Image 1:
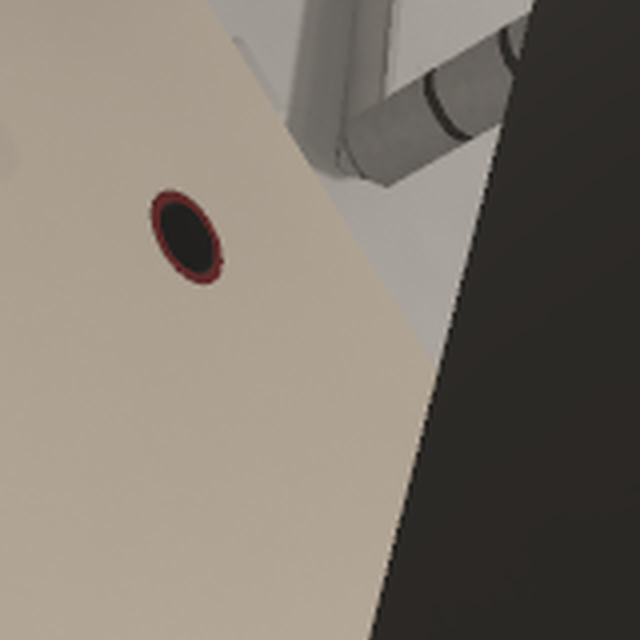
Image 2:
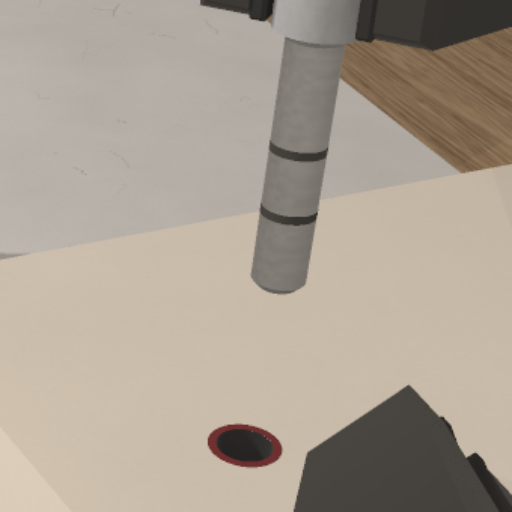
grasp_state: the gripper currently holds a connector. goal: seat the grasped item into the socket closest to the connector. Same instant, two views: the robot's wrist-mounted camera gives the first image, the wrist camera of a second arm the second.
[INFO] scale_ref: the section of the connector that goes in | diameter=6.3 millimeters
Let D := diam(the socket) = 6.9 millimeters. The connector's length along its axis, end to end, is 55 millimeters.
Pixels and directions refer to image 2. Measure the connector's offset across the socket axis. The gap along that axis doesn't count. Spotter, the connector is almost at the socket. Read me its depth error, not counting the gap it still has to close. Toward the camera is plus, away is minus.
-3.4 mm

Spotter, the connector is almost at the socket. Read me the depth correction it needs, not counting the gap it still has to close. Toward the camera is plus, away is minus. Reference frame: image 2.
+3.4 mm

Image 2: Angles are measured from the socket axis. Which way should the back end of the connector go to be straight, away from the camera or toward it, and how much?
Toward the camera, 2 degrees.

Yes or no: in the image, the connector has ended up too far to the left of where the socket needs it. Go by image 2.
No

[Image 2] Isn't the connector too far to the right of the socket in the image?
Yes

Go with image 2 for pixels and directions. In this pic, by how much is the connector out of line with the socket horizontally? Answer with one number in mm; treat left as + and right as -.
-0.9 mm
